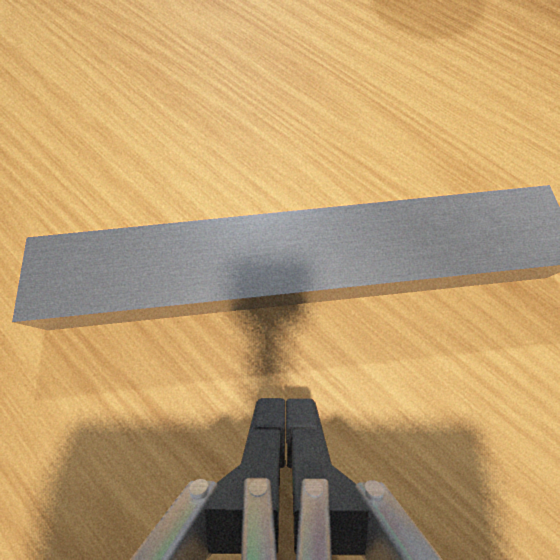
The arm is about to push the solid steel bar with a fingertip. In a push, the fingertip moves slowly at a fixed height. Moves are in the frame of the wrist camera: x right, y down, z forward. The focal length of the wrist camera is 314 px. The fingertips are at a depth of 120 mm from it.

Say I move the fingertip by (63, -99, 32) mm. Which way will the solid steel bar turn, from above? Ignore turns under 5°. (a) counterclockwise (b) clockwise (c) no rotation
a

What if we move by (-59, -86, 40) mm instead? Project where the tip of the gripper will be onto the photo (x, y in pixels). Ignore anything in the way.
(169, 213)

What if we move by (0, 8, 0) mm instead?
(285, 439)

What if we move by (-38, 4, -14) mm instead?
(175, 446)

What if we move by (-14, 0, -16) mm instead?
(243, 439)

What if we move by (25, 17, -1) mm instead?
(352, 464)

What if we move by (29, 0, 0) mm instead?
(362, 417)

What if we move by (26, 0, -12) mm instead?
(363, 432)
